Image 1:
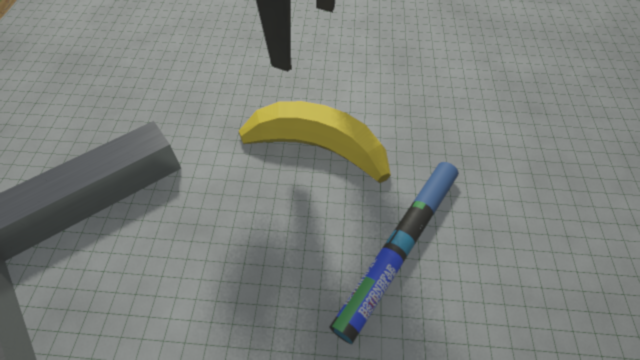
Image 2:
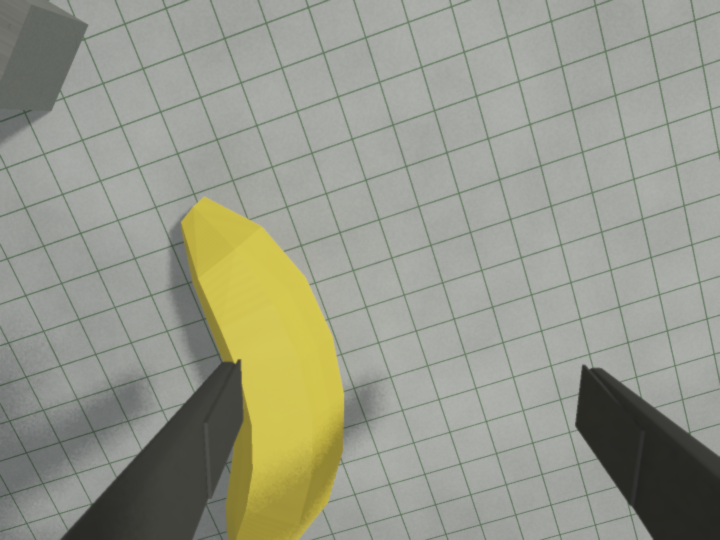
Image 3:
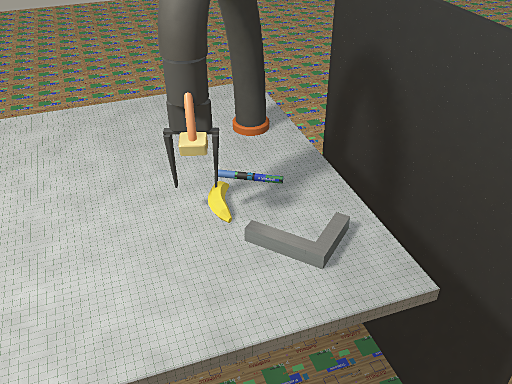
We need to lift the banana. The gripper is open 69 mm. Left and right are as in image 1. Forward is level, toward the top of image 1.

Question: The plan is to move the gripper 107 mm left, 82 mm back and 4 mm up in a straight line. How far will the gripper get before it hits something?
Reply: All the way
